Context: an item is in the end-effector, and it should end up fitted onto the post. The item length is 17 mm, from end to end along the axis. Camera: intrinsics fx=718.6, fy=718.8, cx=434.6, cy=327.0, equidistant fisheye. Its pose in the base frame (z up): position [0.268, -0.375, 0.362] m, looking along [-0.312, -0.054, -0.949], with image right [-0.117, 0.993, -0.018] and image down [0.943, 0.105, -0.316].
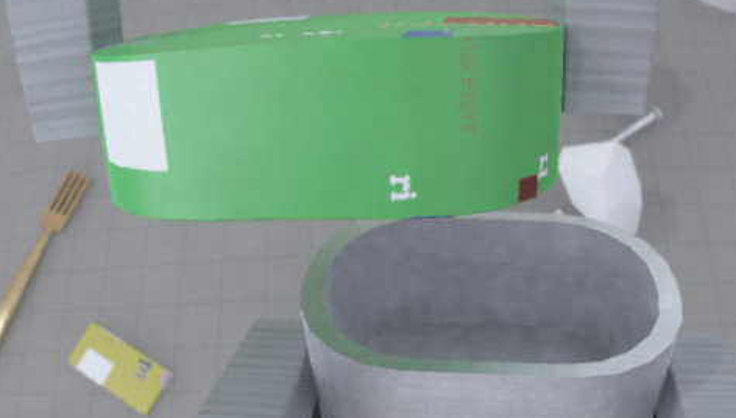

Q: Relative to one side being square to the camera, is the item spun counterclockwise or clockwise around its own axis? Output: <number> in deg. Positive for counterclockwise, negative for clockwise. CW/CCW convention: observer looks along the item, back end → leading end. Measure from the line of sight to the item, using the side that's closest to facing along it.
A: -12

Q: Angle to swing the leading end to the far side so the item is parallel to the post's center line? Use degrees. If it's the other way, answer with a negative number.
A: 14

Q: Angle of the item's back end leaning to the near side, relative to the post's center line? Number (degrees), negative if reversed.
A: -14

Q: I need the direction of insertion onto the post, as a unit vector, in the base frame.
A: [0.47, 0.05, -0.88]

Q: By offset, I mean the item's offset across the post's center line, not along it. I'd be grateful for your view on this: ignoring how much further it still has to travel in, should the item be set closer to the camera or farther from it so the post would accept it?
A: closer

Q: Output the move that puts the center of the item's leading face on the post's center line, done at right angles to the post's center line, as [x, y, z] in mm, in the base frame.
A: [0.4, 19.4, 1.4]

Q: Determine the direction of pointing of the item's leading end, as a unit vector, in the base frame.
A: [0.68, 0.08, -0.73]

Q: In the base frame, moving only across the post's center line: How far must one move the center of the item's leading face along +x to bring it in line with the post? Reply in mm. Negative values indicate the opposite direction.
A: 0.4

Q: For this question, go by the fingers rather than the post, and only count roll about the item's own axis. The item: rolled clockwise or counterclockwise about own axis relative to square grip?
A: clockwise
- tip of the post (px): (492, 282)
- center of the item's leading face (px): (331, 168)
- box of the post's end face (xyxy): [301, 209, 680, 377]
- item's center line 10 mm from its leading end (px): (327, 85)
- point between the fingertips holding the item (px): (329, 107)
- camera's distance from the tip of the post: 9.1 cm
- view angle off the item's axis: 74°
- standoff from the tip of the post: 15.1 mm
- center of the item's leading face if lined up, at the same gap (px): (497, 179)
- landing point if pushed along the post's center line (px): (343, 268)
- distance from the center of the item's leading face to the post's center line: 19.5 mm
